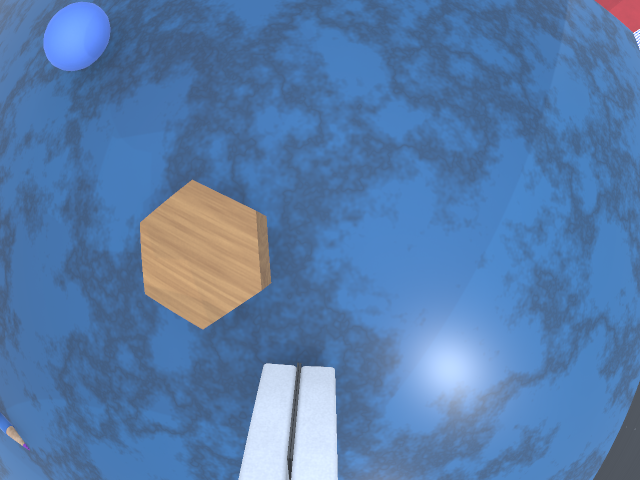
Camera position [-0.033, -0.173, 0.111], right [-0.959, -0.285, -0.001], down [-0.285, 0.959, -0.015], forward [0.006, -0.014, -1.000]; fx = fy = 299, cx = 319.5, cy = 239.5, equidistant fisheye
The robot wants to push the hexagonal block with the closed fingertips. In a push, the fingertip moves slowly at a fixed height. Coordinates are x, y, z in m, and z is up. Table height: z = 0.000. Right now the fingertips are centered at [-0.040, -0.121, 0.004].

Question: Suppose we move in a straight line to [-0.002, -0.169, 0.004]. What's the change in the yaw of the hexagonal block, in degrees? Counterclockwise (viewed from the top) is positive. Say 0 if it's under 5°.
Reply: 32

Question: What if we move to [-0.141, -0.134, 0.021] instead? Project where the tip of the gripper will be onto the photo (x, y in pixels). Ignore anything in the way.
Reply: [537, 403]
